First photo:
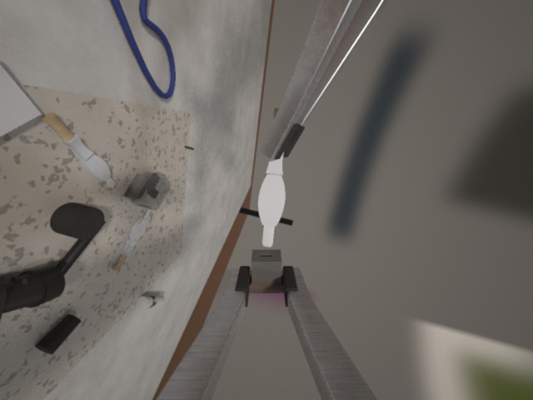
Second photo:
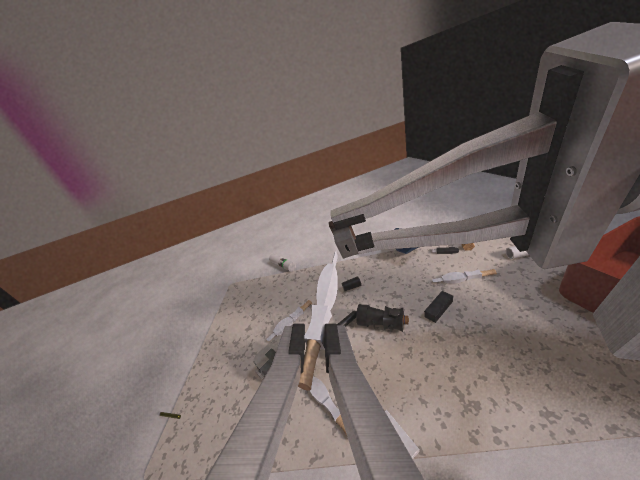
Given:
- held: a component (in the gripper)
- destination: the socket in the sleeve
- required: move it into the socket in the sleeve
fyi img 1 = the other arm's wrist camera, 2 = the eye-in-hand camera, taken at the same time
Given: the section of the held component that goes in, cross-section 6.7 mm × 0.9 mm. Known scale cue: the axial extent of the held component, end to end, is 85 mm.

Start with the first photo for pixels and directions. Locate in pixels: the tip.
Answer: [267, 246]
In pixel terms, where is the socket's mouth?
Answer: [266, 255]
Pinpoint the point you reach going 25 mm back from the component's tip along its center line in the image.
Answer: [271, 208]
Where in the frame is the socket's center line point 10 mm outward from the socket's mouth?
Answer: [266, 241]
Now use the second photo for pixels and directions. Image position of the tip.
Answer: [336, 252]
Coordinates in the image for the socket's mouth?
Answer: [347, 248]
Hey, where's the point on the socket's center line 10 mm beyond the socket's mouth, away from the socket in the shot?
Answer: [349, 259]
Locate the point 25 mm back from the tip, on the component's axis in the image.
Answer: [329, 280]
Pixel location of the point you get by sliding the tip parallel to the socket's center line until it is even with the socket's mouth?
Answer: [336, 251]
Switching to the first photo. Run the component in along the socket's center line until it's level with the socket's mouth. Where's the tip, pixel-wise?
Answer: [267, 247]
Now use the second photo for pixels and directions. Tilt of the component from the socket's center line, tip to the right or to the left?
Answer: right
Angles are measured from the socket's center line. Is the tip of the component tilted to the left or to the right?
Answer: The tip is tilted to the right.
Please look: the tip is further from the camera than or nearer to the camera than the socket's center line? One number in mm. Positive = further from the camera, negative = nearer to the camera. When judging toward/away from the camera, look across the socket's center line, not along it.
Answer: 0.8
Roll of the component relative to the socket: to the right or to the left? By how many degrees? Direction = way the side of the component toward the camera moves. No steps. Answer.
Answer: 7° right
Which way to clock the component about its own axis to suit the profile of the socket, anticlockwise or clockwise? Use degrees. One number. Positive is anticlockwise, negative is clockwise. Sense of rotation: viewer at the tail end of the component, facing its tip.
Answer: 7
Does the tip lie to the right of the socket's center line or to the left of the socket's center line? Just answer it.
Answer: left
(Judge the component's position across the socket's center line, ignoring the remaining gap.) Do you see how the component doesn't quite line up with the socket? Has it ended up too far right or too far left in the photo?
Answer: It's ended up too far left.
